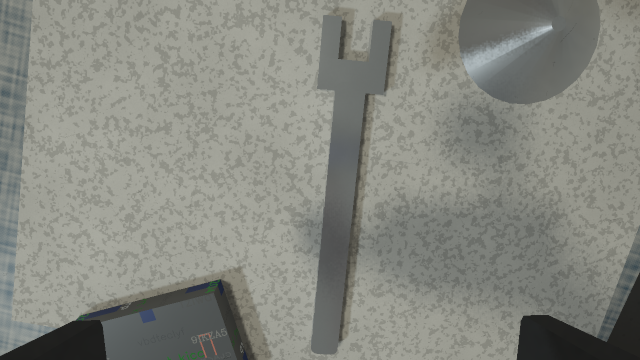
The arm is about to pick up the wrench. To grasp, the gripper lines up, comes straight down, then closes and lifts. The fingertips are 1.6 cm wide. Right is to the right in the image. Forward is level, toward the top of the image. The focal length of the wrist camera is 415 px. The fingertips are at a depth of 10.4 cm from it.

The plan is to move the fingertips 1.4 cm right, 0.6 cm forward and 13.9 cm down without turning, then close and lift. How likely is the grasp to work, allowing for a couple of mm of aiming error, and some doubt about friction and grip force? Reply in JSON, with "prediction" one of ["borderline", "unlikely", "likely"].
{"prediction": "borderline"}

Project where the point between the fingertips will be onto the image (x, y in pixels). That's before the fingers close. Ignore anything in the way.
(337, 191)

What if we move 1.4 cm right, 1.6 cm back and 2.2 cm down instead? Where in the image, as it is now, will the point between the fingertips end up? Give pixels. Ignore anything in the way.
(358, 348)

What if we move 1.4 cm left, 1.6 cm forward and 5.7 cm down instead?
(276, 218)

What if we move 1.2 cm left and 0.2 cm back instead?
(264, 352)

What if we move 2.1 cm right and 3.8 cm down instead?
(375, 278)
